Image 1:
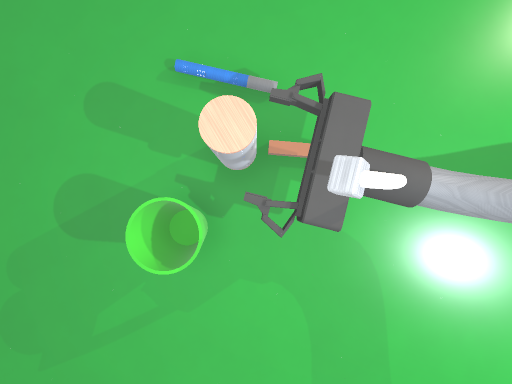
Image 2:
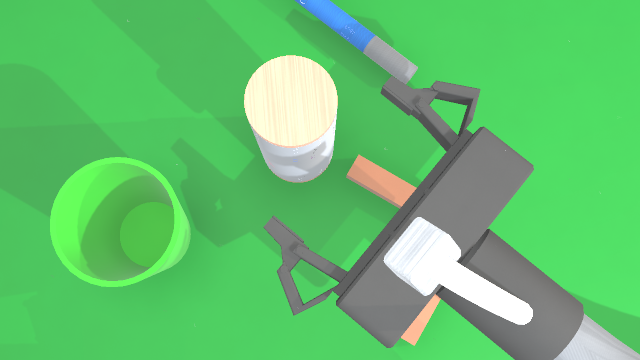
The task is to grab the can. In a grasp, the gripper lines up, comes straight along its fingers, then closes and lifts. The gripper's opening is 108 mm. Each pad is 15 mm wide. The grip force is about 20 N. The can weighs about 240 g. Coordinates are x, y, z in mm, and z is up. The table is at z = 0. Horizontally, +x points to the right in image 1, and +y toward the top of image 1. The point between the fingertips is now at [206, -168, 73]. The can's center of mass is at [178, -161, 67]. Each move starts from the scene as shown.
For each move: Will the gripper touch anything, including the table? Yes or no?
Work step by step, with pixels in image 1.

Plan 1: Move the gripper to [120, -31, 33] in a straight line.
Path of the gripper's tip: [257, 144] to [190, 45]
Height above the table: 73 mm to 33 mm
After 42 mm, a finger hits the can at [230, 164].
Answer: Yes

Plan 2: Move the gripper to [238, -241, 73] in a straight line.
Path of the gripper's tip: [257, 144] to [286, 210]
Height above the table: 73 mm to 73 mm
Nothing is in the way.
Answer: No
